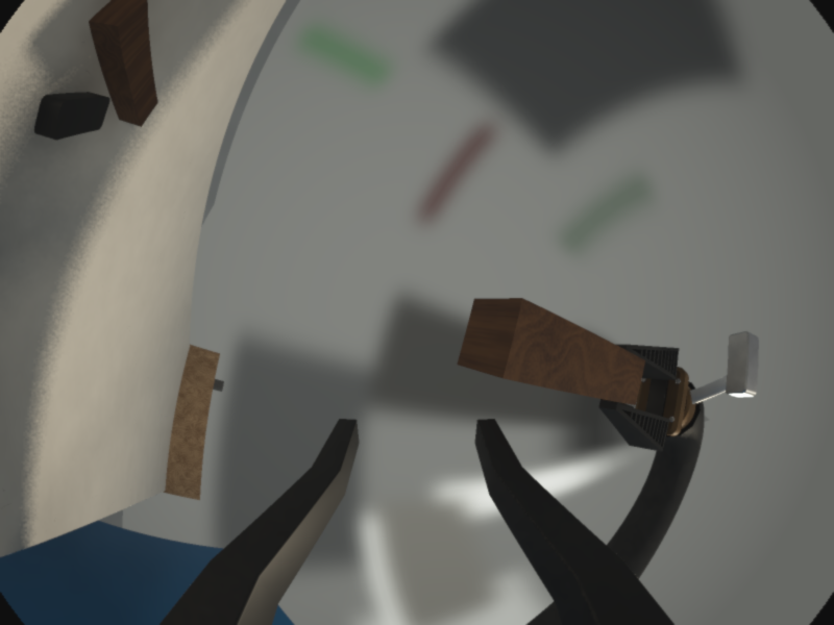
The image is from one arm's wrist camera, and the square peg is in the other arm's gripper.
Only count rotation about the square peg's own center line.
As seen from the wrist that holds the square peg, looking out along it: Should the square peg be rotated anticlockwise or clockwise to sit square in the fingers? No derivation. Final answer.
Clockwise
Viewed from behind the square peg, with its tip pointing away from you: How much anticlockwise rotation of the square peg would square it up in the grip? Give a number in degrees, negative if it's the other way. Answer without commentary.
-6
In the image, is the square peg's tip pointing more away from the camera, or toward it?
Toward
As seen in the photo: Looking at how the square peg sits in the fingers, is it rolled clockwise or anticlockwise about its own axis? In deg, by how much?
Clockwise, 6°
